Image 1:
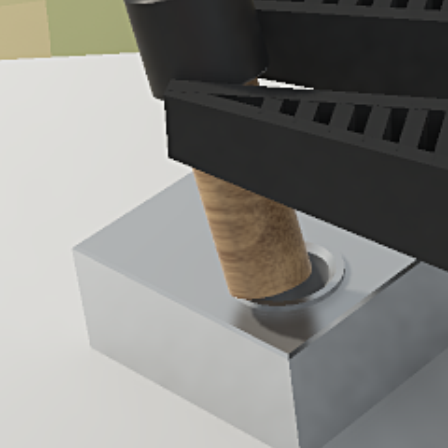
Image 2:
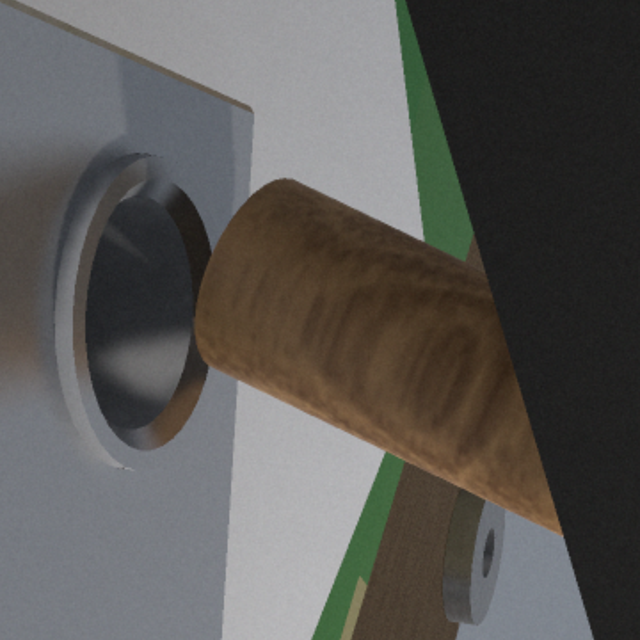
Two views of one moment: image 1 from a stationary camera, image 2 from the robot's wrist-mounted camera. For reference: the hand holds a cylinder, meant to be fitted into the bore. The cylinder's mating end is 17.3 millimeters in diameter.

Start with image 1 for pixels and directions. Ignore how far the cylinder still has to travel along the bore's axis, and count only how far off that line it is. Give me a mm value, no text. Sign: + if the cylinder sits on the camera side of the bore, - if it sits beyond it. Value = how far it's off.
8.6

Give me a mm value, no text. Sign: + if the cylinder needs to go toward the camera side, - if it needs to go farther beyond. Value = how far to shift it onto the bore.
-8.6

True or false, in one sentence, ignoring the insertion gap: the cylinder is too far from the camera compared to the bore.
False, it is not too far from the camera.

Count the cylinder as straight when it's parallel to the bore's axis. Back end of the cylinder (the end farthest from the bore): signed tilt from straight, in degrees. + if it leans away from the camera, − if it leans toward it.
15°

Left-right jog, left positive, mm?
-3.3 mm

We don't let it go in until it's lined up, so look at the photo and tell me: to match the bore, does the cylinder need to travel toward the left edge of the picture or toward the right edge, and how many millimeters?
Toward the right edge, 3.3 mm

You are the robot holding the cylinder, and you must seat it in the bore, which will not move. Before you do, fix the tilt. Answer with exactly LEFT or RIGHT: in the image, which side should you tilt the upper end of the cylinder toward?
RIGHT

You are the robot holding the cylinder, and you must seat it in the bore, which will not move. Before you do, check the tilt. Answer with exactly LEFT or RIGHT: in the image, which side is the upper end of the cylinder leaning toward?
LEFT
